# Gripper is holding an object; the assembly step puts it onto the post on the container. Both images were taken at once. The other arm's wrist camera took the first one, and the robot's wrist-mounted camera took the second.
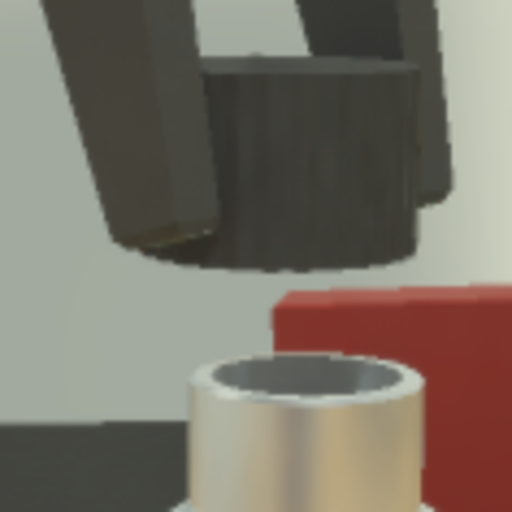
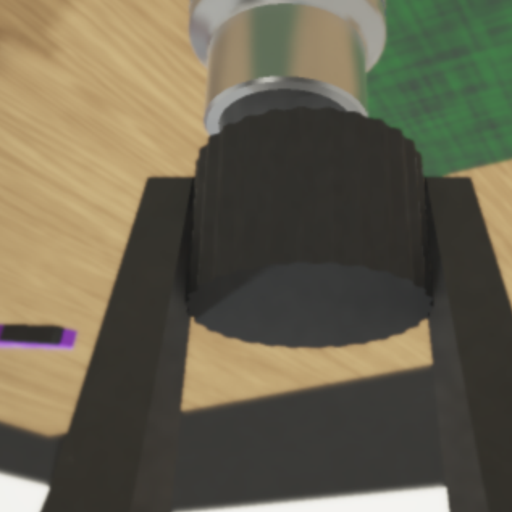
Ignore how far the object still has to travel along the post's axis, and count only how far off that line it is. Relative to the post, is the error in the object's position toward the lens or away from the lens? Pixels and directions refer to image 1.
Away from the lens
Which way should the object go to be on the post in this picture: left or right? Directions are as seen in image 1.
right
